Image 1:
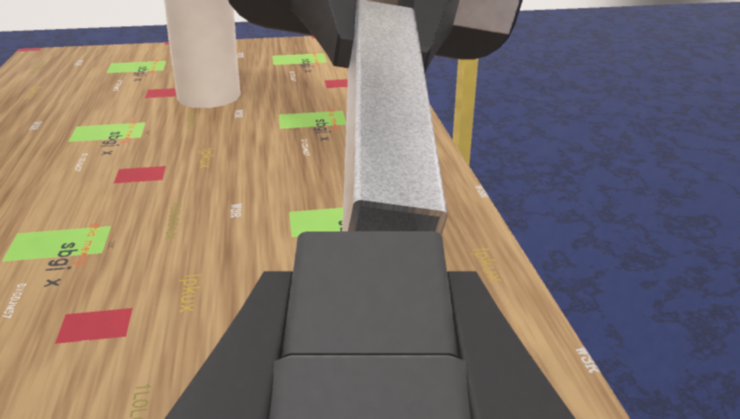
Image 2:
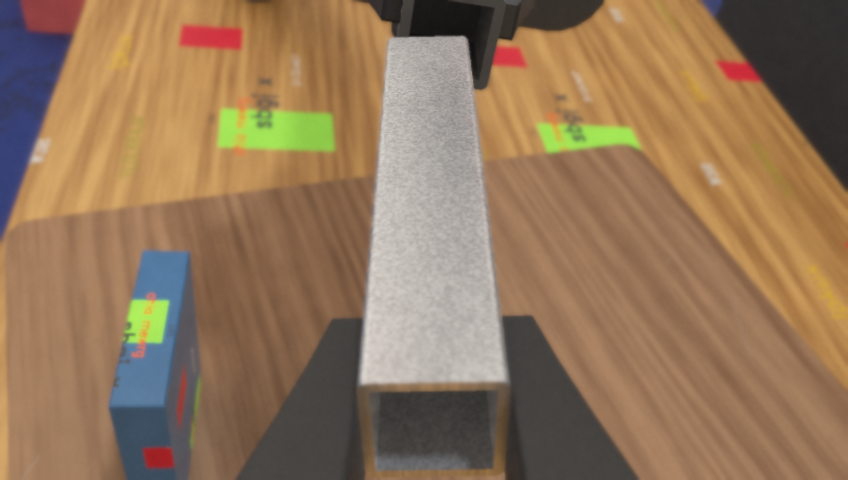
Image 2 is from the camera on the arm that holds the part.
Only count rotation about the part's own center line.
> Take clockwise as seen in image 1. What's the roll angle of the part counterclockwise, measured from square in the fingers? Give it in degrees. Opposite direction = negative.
0
